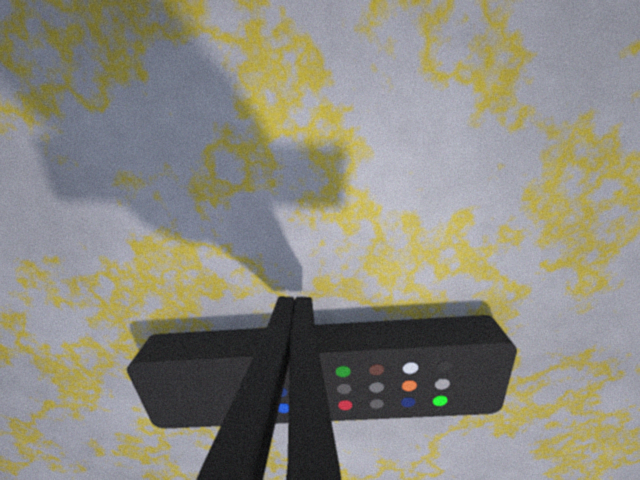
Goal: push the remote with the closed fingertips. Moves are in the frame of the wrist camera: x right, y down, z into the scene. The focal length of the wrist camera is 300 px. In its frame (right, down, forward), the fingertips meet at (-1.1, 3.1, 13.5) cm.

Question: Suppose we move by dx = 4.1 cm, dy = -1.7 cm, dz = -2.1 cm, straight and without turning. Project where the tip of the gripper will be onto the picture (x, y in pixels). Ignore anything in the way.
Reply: (397, 277)

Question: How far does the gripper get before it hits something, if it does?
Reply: All the way

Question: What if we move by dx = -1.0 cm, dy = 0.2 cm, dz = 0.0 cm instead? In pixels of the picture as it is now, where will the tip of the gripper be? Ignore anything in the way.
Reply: (273, 315)

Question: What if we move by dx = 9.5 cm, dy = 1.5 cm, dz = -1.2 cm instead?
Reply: (525, 353)
